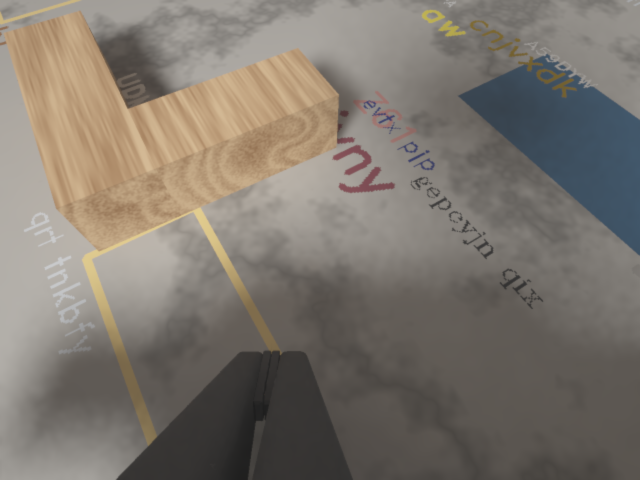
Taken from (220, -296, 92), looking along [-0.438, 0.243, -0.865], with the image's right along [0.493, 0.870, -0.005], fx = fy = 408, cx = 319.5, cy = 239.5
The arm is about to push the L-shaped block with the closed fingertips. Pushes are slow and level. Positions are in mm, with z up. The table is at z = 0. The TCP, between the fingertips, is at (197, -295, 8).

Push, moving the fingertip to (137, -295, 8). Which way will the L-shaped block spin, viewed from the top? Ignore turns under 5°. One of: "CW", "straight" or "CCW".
straight
